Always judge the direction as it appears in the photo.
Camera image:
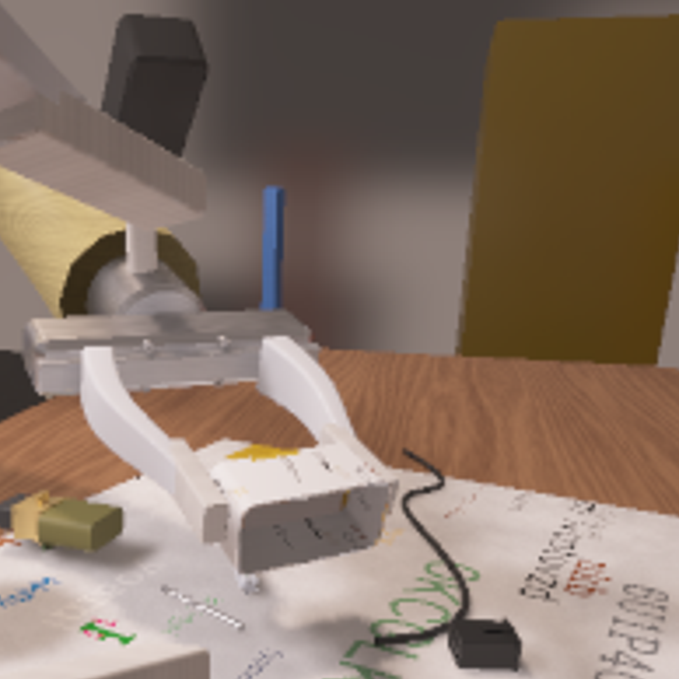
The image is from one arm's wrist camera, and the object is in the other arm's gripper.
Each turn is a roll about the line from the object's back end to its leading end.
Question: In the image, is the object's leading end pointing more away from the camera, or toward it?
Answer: Toward
